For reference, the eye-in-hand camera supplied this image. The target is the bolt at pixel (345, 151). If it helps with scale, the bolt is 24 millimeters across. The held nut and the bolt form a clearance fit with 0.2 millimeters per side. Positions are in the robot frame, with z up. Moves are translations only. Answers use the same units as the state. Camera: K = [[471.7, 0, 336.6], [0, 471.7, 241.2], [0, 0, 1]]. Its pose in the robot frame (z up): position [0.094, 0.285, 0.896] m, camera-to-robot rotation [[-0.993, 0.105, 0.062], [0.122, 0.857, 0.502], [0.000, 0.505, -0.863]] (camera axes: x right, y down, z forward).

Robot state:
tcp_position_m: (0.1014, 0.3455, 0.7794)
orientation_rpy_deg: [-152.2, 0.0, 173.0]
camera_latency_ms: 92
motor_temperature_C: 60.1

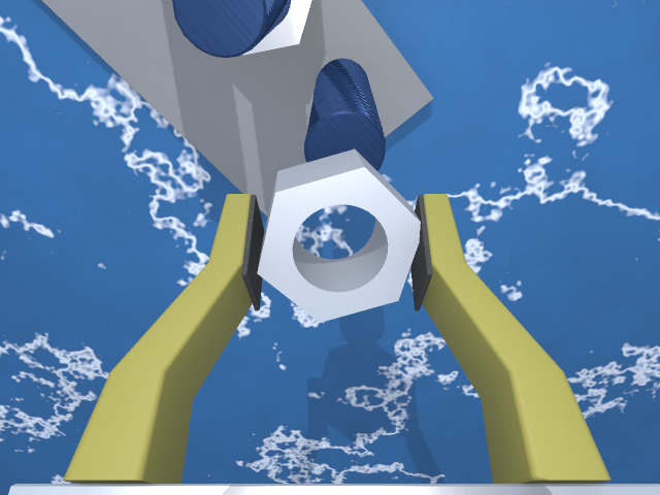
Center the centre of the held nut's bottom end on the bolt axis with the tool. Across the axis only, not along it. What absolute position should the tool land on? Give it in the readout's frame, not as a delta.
(0.0959, 0.3270, 0.7794)
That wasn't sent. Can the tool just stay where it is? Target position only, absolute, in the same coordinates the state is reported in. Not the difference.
(0.1014, 0.3455, 0.7794)
